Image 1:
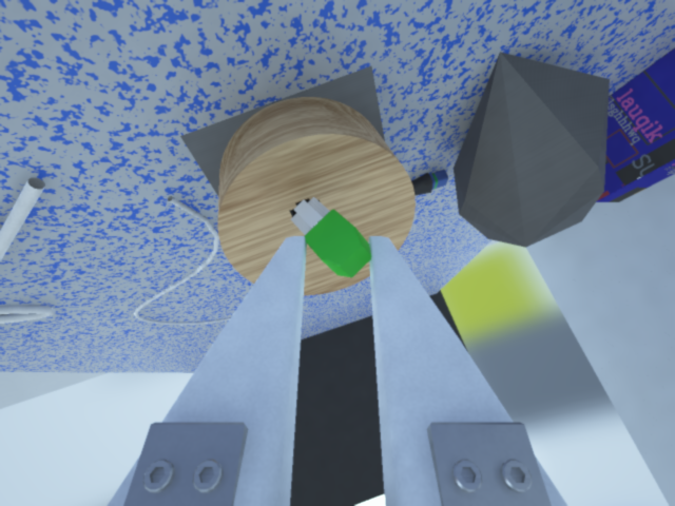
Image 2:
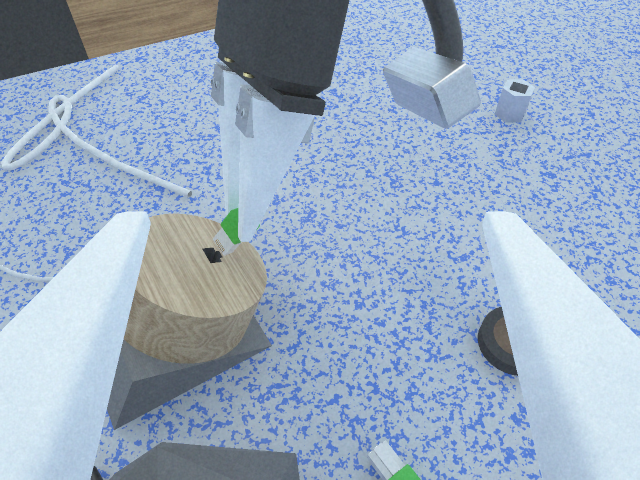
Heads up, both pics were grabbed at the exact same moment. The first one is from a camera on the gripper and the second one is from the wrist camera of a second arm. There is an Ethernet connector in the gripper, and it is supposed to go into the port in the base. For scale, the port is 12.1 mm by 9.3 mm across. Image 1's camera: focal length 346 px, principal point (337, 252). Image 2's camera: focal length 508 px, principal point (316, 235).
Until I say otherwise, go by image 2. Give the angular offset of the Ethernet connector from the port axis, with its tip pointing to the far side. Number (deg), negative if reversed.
13
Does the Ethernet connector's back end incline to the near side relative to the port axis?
yes
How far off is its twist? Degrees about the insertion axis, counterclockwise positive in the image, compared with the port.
+17
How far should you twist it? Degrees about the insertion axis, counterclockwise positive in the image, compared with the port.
-17
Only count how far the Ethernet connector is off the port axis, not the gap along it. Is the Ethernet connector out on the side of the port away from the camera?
Yes
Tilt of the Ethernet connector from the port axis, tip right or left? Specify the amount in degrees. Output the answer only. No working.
left, 12°
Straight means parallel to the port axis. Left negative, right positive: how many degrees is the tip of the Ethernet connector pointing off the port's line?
-12°
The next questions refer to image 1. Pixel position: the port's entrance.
(307, 212)
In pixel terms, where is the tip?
(307, 213)
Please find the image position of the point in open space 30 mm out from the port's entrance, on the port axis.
(322, 265)
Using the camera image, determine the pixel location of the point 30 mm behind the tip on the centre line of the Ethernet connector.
(349, 255)
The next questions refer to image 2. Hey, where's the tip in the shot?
(222, 245)
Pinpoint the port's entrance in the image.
(211, 255)
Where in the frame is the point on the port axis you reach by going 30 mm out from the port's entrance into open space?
(226, 213)
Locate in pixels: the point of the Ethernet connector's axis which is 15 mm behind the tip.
(234, 231)
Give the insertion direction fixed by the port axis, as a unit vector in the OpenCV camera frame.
[-0.37, 0.75, 0.54]
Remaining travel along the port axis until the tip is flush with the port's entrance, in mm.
7 mm
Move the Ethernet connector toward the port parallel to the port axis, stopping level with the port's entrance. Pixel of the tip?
(219, 254)
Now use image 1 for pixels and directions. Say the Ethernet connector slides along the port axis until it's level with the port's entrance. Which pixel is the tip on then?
(304, 203)
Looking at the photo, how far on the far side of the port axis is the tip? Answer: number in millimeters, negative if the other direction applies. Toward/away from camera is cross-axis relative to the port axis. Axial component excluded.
-4
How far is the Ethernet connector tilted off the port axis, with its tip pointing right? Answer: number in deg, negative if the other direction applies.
-17
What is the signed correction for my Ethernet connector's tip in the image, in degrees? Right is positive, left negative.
17°
